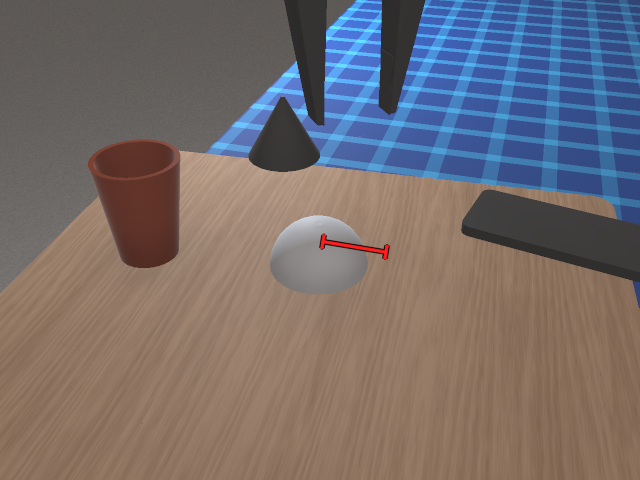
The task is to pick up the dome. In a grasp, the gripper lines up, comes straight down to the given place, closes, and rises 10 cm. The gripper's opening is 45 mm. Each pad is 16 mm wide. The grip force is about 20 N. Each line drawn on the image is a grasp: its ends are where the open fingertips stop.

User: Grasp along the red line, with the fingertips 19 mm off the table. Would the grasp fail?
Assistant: Yes.
